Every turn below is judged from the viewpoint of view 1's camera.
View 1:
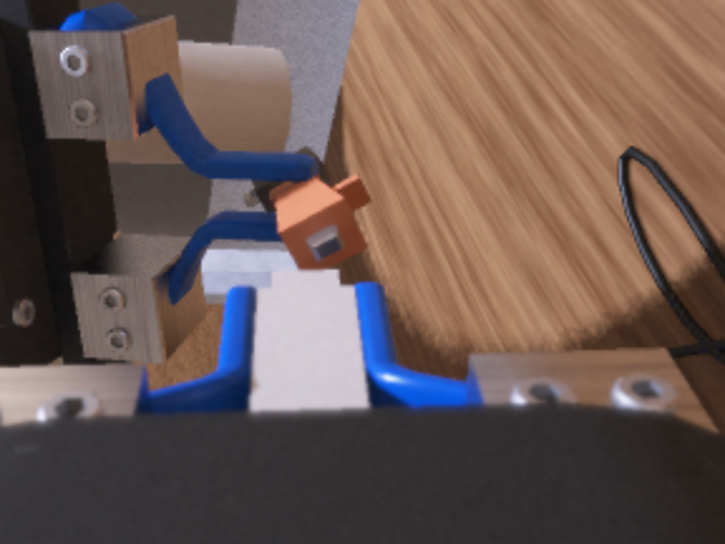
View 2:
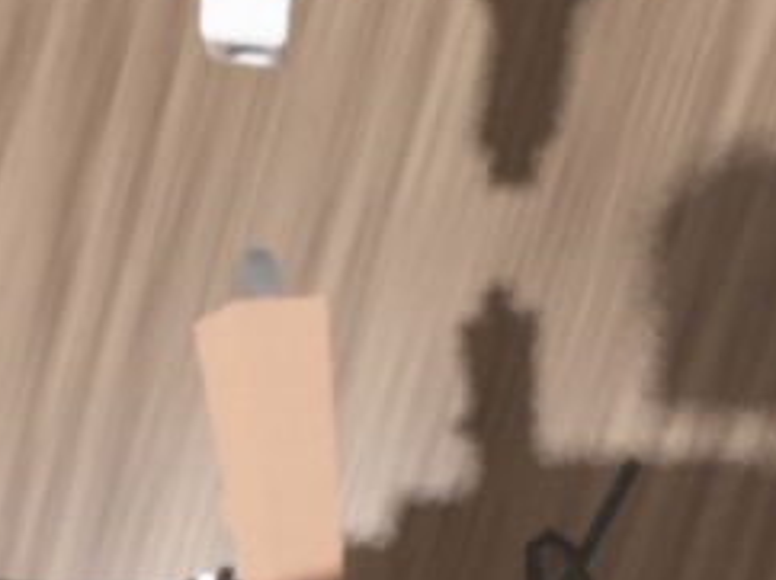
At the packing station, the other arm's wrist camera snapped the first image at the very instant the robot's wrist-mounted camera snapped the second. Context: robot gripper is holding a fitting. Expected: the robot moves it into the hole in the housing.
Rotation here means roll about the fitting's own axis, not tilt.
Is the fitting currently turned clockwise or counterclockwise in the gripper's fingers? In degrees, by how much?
24° counterclockwise
